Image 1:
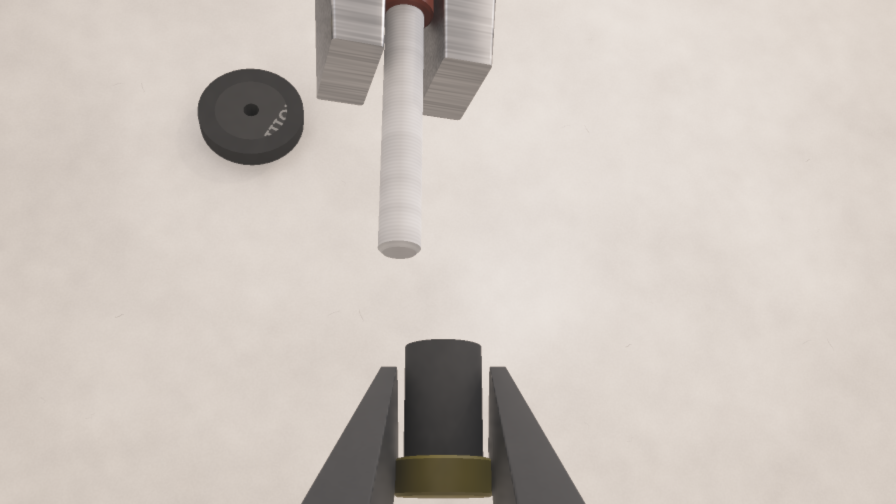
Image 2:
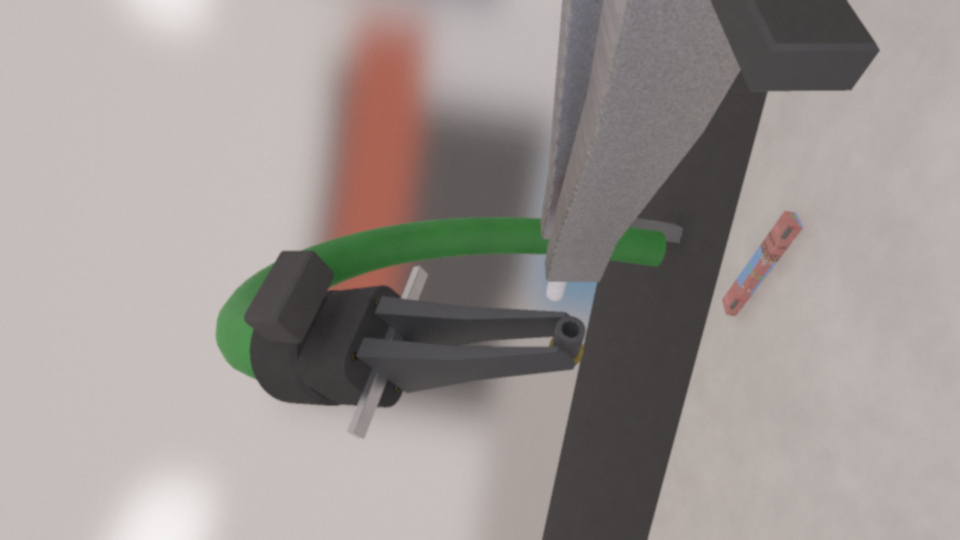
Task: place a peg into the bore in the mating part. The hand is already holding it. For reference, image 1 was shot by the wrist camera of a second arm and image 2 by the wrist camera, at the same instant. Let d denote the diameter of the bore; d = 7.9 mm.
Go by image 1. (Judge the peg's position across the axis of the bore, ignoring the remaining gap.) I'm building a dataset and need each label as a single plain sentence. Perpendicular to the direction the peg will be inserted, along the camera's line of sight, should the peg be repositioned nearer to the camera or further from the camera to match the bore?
It should be repositioned further from the camera.
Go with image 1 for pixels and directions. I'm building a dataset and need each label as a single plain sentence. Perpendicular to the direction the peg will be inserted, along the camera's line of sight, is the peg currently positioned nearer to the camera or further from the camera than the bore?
It is positioned nearer to the camera.
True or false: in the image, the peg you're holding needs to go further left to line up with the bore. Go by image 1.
False
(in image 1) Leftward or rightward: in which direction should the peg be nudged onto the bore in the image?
Rightward
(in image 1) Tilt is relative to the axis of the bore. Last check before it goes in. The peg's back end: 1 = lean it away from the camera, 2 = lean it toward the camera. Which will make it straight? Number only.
2
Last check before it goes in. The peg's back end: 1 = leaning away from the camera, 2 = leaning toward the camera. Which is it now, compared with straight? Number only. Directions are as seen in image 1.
1
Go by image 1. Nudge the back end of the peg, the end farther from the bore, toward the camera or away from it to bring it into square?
Toward the camera
